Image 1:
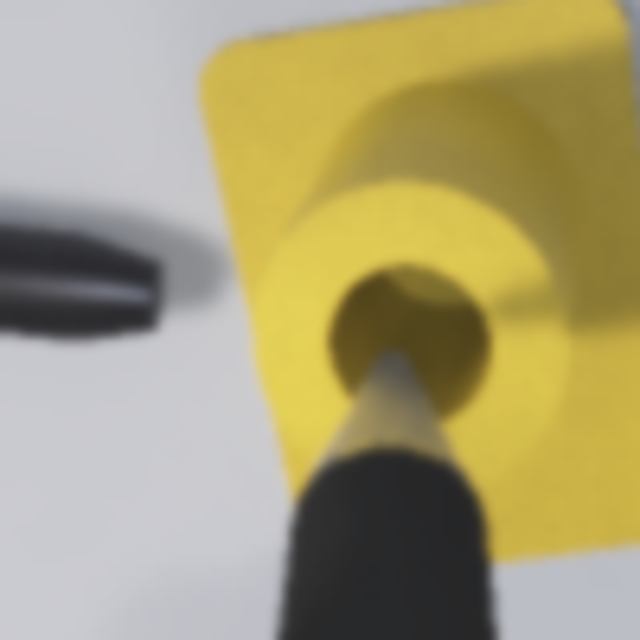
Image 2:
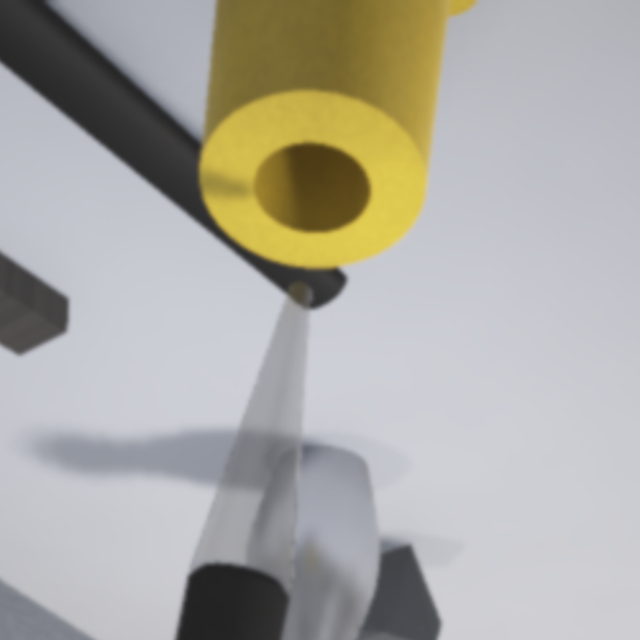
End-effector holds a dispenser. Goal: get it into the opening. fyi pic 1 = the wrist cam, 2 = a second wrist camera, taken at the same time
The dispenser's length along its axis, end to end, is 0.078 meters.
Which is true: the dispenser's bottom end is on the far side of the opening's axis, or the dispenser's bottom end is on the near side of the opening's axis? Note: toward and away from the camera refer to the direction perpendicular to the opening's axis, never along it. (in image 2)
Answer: far side
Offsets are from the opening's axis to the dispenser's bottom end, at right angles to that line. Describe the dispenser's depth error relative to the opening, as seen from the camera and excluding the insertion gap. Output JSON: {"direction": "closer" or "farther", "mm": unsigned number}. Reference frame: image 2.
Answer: {"direction": "farther", "mm": 1}
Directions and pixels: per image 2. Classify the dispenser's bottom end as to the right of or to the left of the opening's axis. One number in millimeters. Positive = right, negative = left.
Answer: 0
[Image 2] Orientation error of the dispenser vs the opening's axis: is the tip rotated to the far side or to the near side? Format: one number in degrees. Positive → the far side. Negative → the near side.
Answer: 1
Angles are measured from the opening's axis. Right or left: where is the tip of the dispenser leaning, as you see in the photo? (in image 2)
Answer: right
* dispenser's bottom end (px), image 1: [392, 367]
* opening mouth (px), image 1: [409, 347]
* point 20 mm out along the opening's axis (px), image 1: [380, 442]
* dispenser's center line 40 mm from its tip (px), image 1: [388, 598]
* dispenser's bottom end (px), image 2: [300, 289]
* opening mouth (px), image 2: [311, 191]
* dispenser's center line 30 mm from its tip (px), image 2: [242, 570]
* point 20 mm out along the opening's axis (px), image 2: [289, 391]
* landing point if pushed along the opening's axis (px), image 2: [310, 201]
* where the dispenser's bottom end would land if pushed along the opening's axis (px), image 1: [404, 328]
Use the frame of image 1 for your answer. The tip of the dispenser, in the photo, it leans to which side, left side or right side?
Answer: left
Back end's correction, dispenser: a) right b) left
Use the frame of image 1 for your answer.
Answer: b
